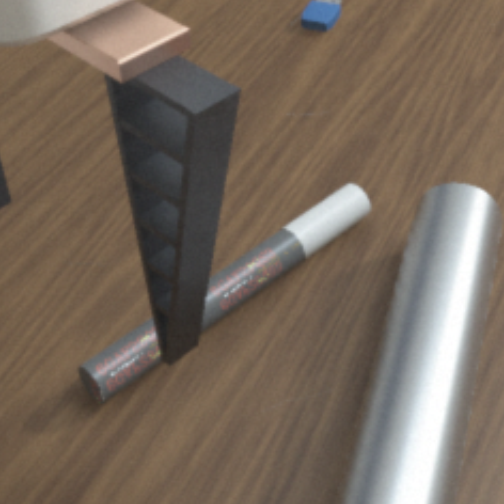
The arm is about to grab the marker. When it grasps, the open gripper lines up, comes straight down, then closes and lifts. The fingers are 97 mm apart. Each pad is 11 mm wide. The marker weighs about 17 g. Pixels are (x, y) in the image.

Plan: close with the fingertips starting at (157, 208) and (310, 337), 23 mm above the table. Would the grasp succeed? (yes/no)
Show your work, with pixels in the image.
Way in: clear.
Between the pads: nothing. They close 7 mm short of it.
Answer: no
